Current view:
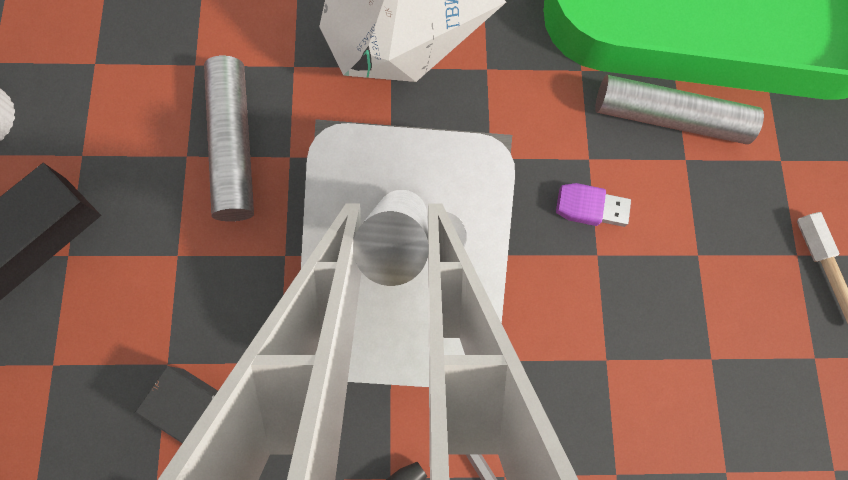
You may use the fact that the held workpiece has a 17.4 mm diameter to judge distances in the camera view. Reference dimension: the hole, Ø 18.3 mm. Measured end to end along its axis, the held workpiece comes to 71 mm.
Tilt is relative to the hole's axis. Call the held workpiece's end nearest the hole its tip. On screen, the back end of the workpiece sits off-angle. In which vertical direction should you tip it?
Up
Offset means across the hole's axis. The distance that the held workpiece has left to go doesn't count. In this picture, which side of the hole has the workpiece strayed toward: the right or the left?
It has strayed toward the left.
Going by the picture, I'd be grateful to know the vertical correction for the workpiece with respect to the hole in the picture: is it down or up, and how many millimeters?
Down, 8.4 mm
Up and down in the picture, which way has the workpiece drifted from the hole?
Up
